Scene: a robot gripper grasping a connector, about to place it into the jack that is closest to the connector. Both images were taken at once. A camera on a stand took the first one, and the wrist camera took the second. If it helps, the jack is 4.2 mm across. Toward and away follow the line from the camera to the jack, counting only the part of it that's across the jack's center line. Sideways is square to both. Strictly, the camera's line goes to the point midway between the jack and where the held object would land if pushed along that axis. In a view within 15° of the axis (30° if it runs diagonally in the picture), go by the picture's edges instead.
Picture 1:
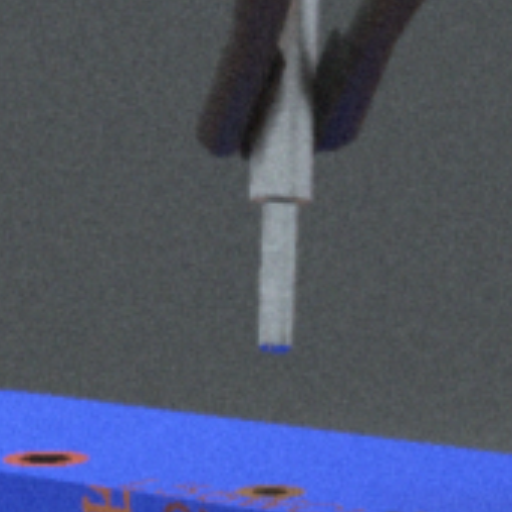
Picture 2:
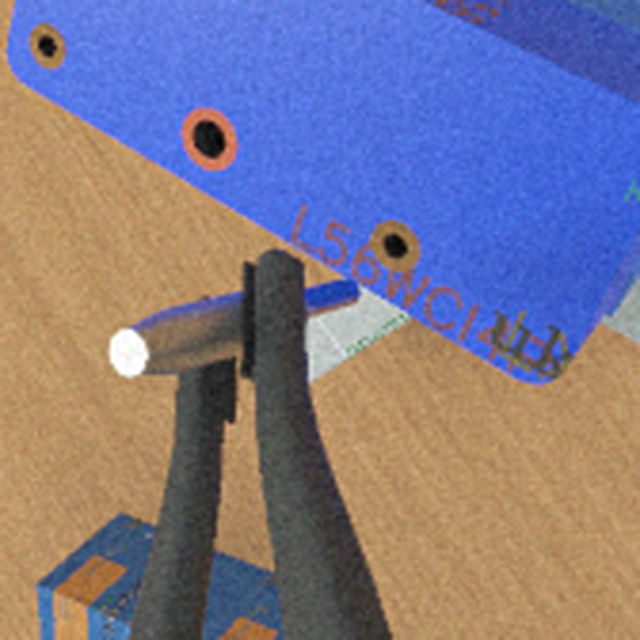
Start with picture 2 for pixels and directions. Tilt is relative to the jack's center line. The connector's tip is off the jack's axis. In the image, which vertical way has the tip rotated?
Down
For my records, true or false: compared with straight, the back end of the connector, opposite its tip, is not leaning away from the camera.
True
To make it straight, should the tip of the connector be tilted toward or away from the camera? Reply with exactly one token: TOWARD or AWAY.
TOWARD
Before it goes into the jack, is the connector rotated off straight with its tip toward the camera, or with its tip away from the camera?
It's rotated with its tip away from the camera.
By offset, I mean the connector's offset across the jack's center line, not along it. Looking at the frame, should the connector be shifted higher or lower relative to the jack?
Higher
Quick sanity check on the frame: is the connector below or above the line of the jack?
Below
